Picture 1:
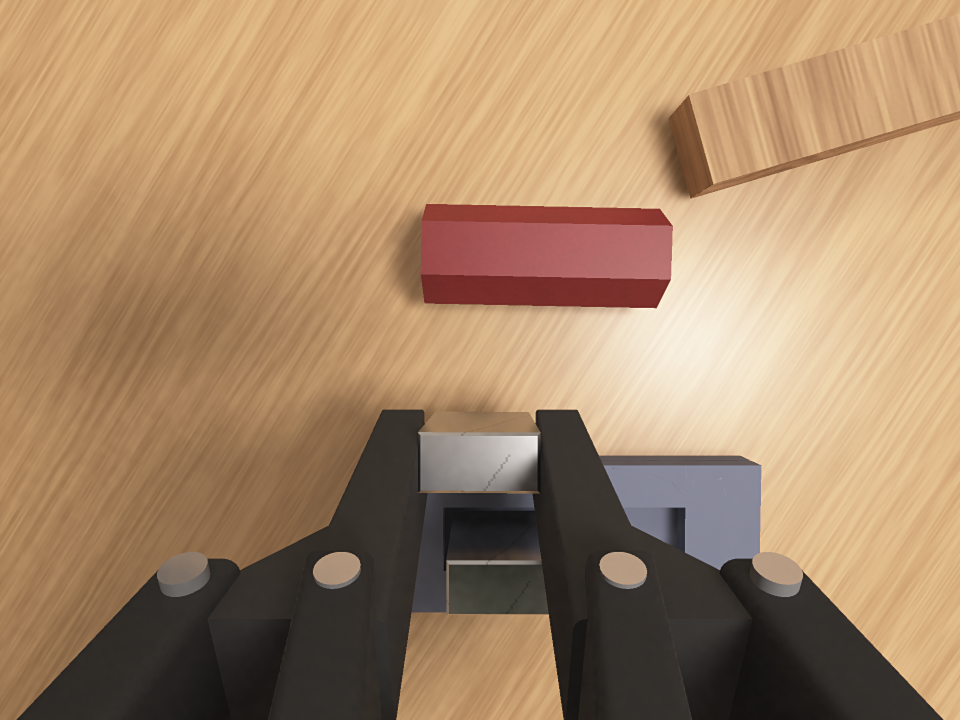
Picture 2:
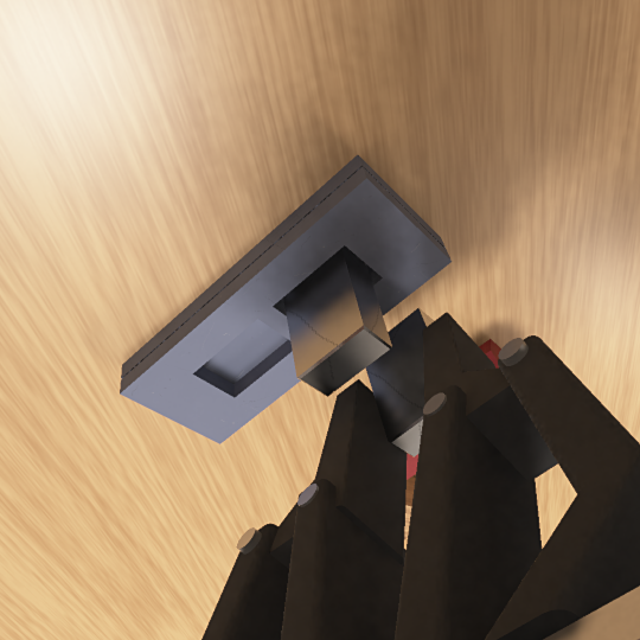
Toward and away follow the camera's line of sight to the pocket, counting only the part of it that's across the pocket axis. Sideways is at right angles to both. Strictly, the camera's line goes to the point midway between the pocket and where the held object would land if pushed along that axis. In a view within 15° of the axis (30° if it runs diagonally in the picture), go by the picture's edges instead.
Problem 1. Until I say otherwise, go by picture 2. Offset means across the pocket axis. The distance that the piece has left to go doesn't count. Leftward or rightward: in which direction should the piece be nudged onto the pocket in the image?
Leftward

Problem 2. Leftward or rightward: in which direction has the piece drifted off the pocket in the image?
Rightward
